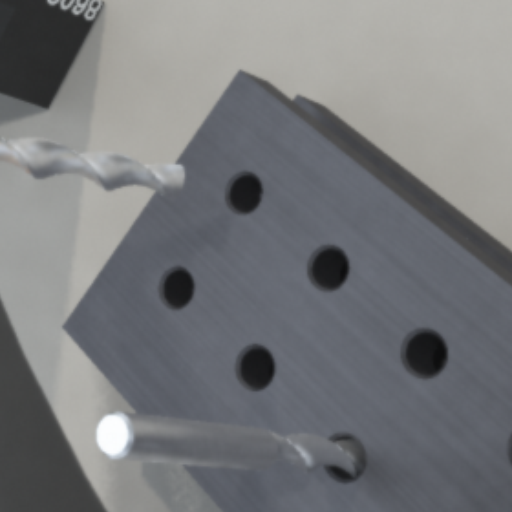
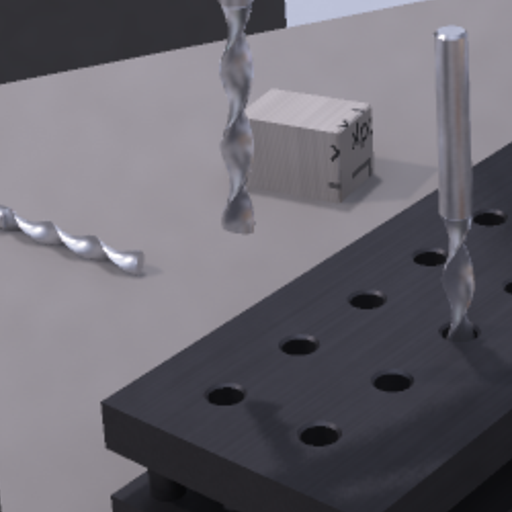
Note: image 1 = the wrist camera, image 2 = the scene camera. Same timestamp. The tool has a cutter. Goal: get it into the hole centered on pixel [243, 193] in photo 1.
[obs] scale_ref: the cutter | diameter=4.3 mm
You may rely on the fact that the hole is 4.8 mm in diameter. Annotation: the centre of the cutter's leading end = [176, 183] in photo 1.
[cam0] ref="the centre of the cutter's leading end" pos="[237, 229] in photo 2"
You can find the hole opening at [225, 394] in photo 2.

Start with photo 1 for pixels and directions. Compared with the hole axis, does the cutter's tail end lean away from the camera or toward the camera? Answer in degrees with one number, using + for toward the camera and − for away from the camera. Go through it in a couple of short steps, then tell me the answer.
If it were straight, the cutter would be seen about 36° from end-on
It's seen about 40° from end-on
Its tail end leans 40 - 36 = 4° away from the camera, so its leading end points toward the camera
Final answer: -4
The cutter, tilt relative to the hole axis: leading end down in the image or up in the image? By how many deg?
Up, 5°
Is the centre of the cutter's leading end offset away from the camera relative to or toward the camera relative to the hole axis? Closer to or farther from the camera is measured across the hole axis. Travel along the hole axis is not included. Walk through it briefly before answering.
Photo 1: leading end at [176, 183], hole at [243, 193]
Photo 2: leading end at [237, 229], hole at [225, 394]
Let g be the gap along the axis, d the offset away from photo 1's camera, and s the offset downward in photo 1
s ≈ 1.3 mm
In photo 1 it looks 7.4 mm out along the axis: 0.55 g + 0.83 d - 0.01 s = 7.4
In photo 2 it looks 20.7 mm out along the axis: 0.85 g - 0.49 d - 0.2 s = 20.7
Solving: g = 21.6 mm, d = -5.4 mm
Final answer: Toward
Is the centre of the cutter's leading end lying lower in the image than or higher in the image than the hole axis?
Lower
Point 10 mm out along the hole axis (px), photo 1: [199, 178]
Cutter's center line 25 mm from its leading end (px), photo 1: [21, 155]
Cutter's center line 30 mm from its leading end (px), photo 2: [235, 18]
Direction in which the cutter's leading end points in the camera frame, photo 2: [0.05, 0.91, 0.42]
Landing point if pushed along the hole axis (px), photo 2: [248, 374]
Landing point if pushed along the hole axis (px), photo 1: [276, 214]
